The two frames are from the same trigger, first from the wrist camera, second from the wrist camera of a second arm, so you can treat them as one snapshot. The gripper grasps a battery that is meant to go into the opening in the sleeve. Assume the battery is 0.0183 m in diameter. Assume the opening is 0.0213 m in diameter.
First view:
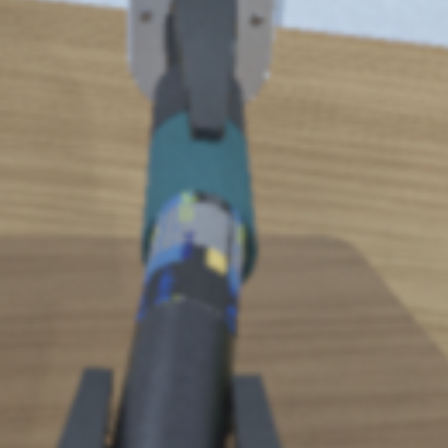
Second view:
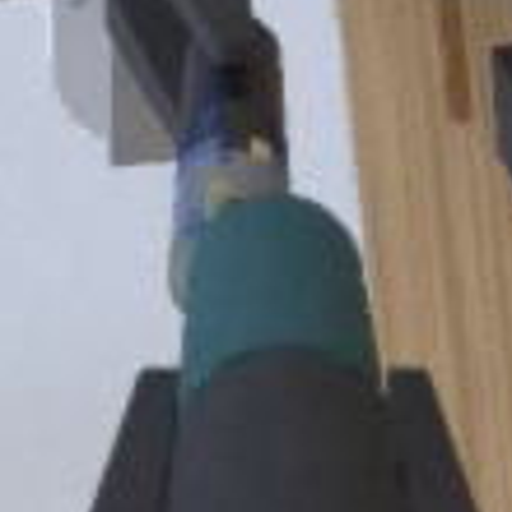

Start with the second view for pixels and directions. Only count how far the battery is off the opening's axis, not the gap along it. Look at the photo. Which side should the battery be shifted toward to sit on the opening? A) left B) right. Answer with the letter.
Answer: B
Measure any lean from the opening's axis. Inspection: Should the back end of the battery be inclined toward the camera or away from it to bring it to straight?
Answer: The back end should be inclined 6° away from the camera.
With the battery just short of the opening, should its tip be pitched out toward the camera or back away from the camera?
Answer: Out toward the camera
